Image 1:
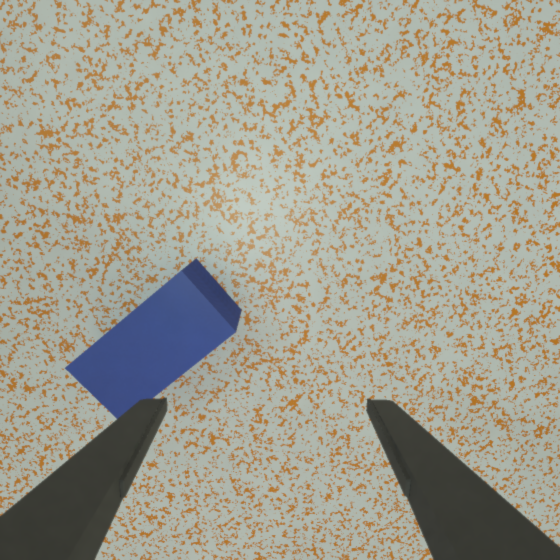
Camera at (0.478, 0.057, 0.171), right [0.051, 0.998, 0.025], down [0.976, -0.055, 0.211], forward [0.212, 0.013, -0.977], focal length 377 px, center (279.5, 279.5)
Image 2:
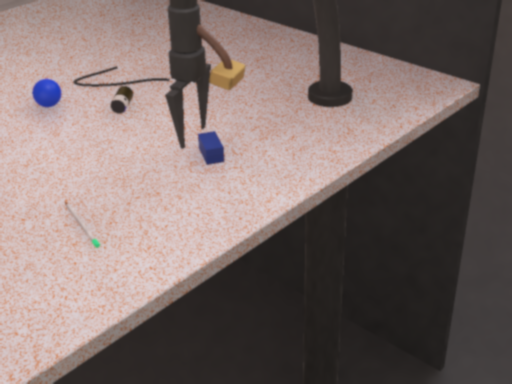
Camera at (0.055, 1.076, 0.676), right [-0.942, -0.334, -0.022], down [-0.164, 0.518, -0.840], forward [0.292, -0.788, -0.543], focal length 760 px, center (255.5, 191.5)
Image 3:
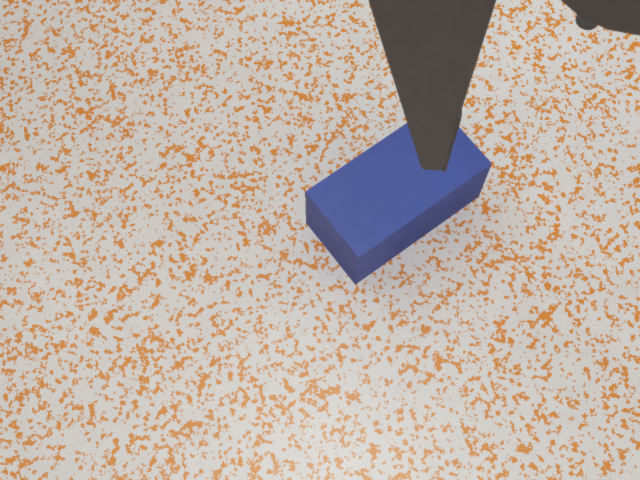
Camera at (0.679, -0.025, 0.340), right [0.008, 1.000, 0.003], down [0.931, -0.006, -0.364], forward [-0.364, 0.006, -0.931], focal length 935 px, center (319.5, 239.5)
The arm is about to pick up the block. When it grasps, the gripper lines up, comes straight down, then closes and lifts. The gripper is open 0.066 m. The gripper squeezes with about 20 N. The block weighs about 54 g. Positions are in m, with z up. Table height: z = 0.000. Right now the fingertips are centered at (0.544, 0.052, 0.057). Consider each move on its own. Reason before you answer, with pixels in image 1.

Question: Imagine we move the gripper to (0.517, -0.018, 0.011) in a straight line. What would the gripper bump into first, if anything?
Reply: Path of the gripper's tip: (267, 404) to (103, 299)
Height above the table: 0.057 m to 0.011 m
After 0.057 m, a finger hits the block at (236, 329).
Answer: The block

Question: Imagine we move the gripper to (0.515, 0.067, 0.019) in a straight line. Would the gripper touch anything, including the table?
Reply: Path of the gripper's tip: (267, 404) to (299, 289)
Height above the table: 0.057 m to 0.019 m
After 0.037 m, a finger hits the block at (205, 320).
Answer: Yes.

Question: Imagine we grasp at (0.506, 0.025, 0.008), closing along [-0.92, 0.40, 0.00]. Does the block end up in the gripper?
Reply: Open fingertips: (179, 334) and (226, 195)
Their height above the table: 0.008 m
Way in: a finger hits the block at (170, 358).
Answer: No.

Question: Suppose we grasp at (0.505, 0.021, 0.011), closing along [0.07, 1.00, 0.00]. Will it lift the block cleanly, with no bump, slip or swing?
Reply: Open fingertips: (112, 267) and (268, 269)
Their height above the table: 0.011 m
Way in: clear.
The fingers overlap it by 0.019 m from their tips.
They meet a corner or a slope.
That's too steep for friction to hold.
Answer: No.

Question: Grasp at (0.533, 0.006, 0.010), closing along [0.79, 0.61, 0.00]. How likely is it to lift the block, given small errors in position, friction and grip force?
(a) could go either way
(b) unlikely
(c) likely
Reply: Open fingertips: (110, 277) and (215, 383)
Their height above the table: 0.010 m
Way in: clear.
The fingers overlap it by 0.020 m from their tips.
Width at the pads: 0.031 m
Once gripped, the pads press on it head-on.
Weight: about 54 g
Center of mass: (160, 336), 0.001 m horizontally from the middle of where it's gripped
The pads can hold that.
Answer: c

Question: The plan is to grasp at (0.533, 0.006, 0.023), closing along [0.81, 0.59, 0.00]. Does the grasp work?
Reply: Open fingertips: (96, 281) and (207, 397)
Their height above the table: 0.023 m
Way in: clear.
The fingers overlap it by 0.007 m from their tips.
Width at the pads: 0.031 m
Once gripped, the pads press on it head-on.
Weight: about 54 g
Center of mass: (160, 336), 0.001 m horizontally from the middle of where it's gripped
The pads can hold that.
Answer: Yes
